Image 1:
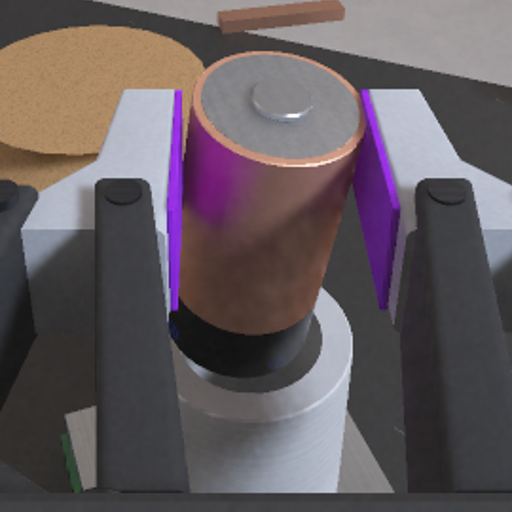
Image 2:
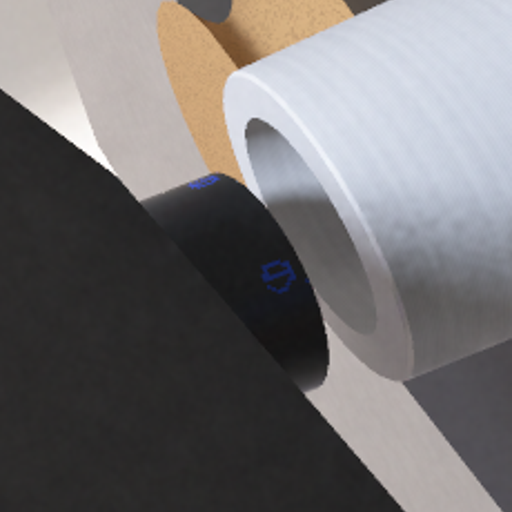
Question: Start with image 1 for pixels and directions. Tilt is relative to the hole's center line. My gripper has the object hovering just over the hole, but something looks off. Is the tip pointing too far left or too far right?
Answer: Too far left.

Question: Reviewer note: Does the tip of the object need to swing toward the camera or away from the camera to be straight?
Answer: The tip needs to swing 6° toward the camera.

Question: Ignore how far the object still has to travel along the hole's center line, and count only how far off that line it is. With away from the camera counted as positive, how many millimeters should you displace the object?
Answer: 2.3 mm

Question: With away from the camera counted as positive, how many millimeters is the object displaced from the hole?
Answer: -2.3 mm

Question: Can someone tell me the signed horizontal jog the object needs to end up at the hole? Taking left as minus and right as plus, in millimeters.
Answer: +2.6 mm
